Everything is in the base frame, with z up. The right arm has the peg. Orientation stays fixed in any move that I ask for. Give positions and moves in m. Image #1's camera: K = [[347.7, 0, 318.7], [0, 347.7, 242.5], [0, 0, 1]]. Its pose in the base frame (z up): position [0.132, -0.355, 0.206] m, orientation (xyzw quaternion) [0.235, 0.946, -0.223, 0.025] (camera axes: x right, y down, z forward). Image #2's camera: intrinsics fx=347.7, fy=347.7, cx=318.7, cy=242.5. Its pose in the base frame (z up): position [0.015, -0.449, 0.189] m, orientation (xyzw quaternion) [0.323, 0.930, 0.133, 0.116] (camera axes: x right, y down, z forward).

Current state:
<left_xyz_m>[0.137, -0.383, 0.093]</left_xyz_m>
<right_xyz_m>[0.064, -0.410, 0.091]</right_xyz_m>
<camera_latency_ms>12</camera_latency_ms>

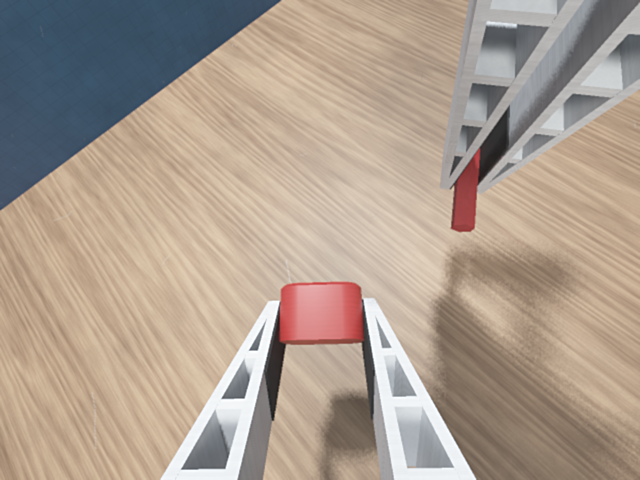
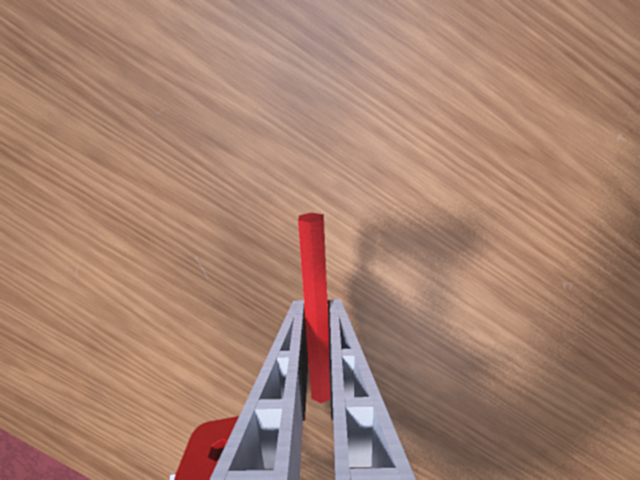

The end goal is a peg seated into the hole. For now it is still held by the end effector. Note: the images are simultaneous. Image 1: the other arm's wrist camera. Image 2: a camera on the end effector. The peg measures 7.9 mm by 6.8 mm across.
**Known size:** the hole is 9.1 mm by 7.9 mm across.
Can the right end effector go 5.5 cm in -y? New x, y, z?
[0.064, -0.465, 0.091]
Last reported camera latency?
12 ms
